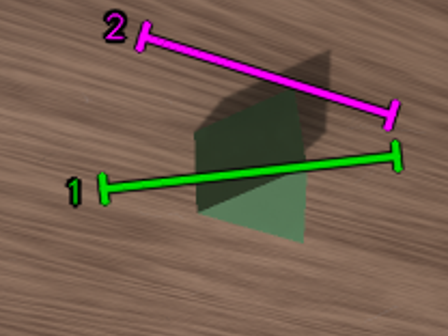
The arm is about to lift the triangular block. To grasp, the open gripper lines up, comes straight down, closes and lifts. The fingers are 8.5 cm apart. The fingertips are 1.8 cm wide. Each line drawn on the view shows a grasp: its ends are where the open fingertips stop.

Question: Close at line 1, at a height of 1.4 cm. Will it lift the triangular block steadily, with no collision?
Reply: Yes
